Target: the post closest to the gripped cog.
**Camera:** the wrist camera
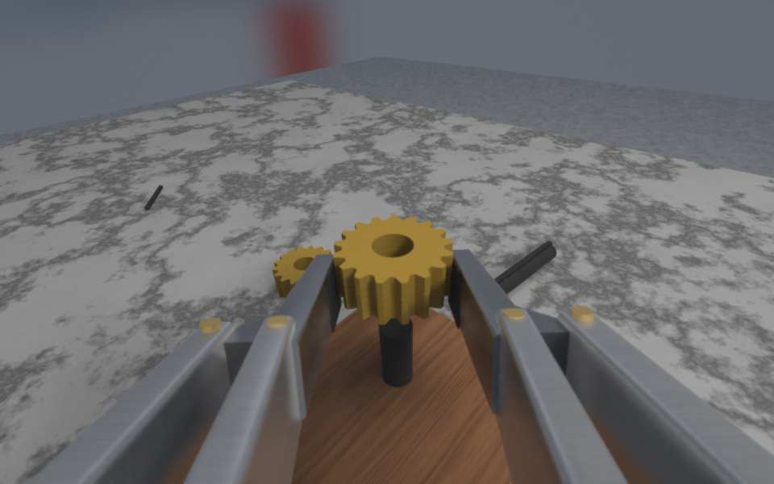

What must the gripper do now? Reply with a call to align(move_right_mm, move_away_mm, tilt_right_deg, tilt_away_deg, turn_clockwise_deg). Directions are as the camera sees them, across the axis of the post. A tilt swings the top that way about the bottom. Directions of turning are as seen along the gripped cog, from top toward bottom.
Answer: align(0.0, 0.0, 0, 0, 0)
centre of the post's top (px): [395, 325]
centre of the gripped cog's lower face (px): [394, 284]
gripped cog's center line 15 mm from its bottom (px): [393, 251]
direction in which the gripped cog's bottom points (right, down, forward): [0.04, 0.83, 0.55]
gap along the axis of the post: 21 mm
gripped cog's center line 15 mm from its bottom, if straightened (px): [393, 251]
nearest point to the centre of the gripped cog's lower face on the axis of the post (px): [394, 284]
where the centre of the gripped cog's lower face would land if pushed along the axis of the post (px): [395, 325]
